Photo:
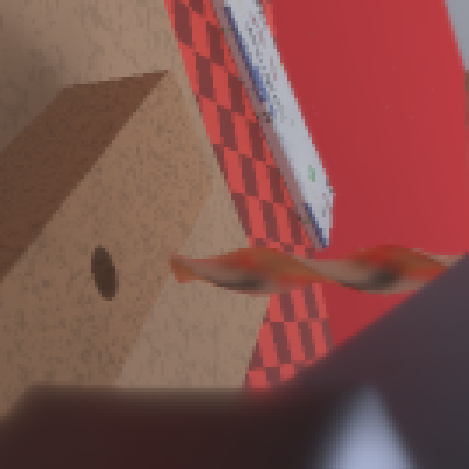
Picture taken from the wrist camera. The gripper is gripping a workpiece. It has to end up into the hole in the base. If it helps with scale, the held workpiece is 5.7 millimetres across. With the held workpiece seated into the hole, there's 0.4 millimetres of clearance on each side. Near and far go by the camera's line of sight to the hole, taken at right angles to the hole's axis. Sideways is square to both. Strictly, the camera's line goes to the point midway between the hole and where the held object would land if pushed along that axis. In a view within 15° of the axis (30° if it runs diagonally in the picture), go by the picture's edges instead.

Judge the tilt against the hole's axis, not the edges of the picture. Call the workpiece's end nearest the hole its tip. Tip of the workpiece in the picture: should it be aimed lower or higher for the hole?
lower

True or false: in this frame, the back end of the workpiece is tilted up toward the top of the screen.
False
